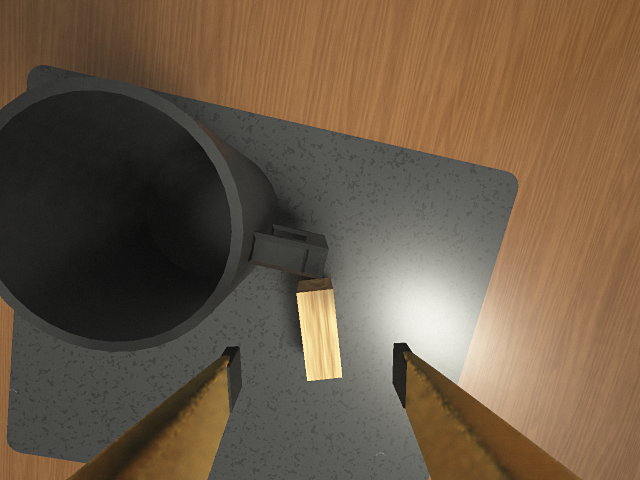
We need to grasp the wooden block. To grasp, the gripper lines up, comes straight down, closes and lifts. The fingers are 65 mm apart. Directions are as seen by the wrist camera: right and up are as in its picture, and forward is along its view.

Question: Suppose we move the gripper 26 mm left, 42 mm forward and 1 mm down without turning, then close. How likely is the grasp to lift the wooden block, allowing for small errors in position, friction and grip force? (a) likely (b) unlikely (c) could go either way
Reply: b

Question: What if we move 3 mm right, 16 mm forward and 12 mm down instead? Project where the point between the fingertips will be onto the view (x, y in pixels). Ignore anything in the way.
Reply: (323, 371)

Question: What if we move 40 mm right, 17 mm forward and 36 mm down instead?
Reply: (398, 419)
